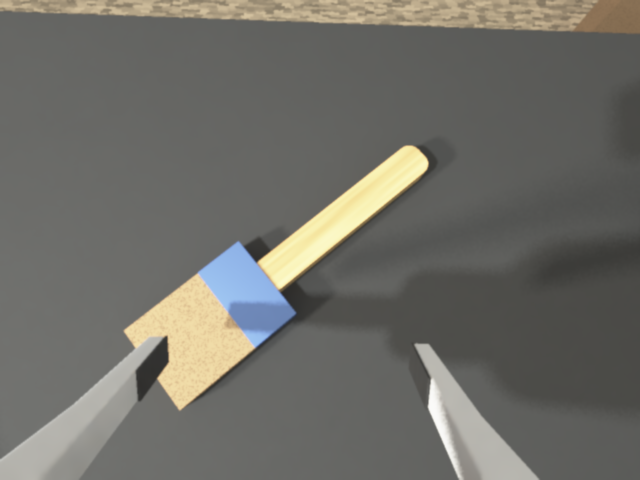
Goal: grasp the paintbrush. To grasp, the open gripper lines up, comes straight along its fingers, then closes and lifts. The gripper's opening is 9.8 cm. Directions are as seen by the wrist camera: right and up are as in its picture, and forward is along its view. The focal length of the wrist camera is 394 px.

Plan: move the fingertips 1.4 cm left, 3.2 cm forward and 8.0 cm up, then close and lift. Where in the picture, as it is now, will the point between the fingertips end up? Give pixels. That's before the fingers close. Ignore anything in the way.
(264, 168)

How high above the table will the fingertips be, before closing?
3.3 cm

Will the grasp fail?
Yes
